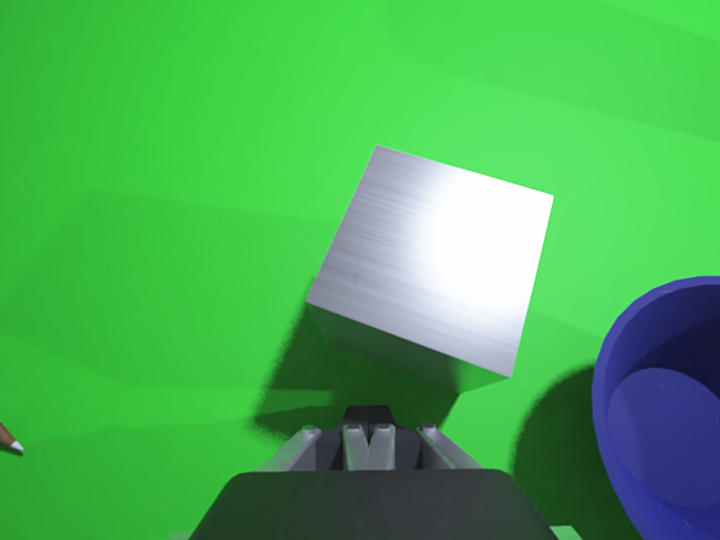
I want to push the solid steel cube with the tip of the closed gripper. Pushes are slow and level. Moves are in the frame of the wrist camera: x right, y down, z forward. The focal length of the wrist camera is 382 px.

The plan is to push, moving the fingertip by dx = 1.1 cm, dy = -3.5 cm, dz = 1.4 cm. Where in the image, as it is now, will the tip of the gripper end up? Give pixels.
(392, 344)

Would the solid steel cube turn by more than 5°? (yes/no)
no
